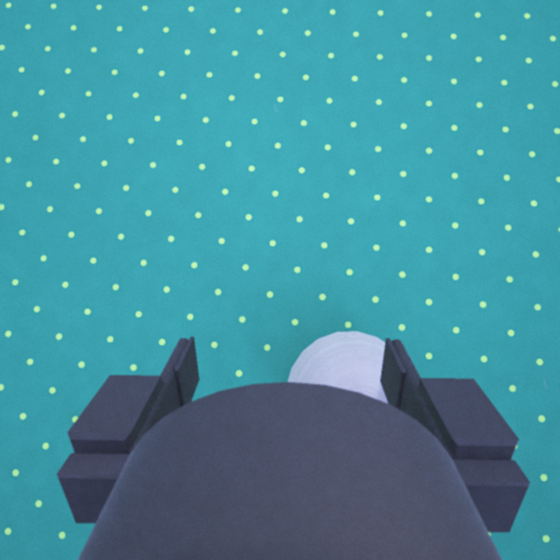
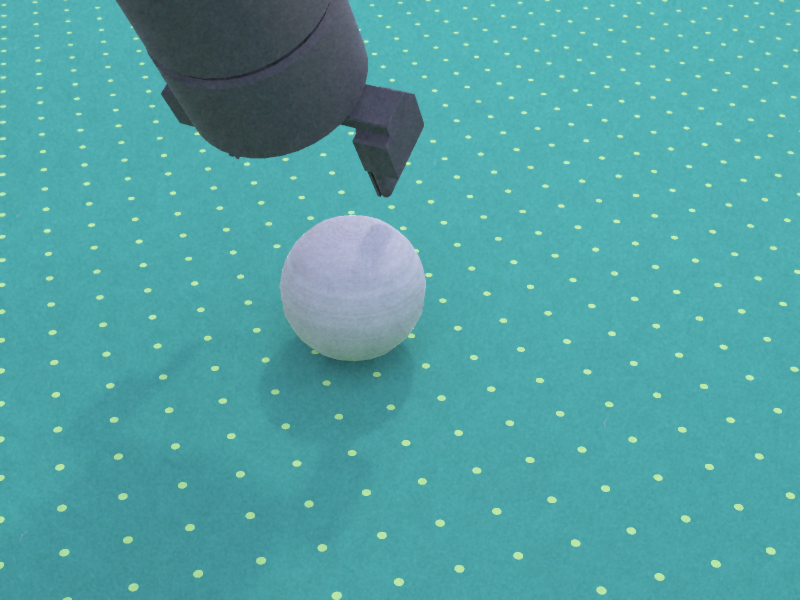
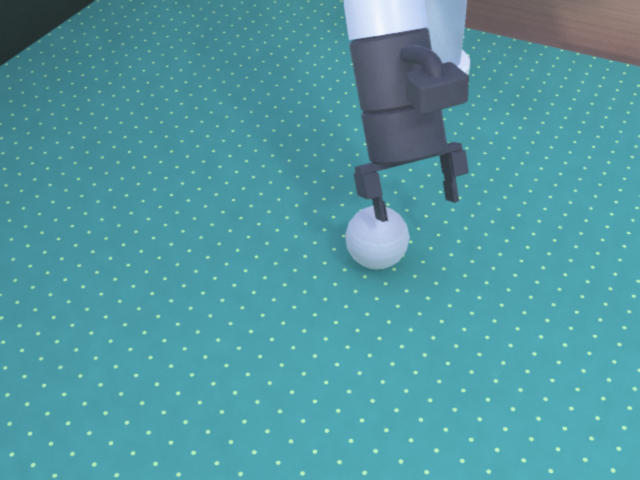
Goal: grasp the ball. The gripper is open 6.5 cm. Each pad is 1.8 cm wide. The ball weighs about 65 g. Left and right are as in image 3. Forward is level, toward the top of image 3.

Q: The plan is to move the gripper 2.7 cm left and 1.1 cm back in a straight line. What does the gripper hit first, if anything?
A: Nothing
